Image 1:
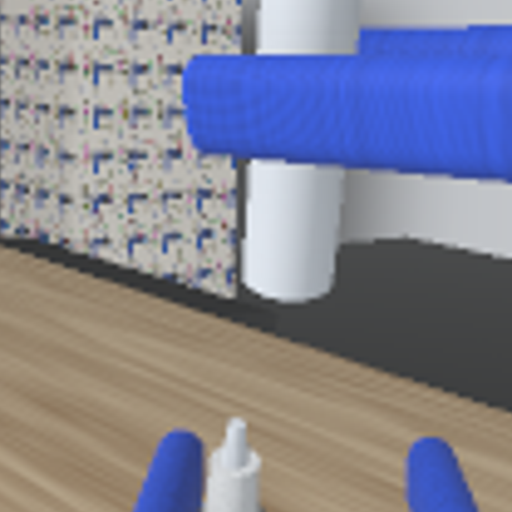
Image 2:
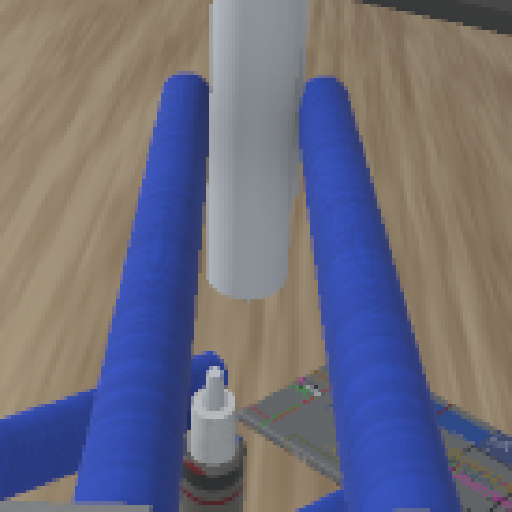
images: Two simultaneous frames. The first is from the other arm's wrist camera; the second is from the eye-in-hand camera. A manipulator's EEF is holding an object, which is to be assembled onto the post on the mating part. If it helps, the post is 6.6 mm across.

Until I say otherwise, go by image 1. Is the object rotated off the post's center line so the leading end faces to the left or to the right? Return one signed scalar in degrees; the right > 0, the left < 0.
0
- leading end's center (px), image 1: [287, 280]
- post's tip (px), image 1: [237, 423]
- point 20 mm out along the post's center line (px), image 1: [247, 271]
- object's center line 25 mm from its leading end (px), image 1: [306, 60]
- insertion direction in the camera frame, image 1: [-0.08, 0.86, 0.50]
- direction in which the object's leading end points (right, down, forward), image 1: [-0.08, 0.86, 0.50]
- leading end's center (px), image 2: [246, 274]
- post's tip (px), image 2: [214, 372]
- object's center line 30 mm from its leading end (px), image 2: [254, 67]
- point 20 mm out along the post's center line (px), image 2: [217, 253]
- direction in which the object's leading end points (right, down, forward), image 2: [-0.03, 0.89, 0.45]
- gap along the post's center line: 19.0 mm
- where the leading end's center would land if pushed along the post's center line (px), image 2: [242, 387]
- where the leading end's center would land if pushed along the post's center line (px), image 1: [275, 423]
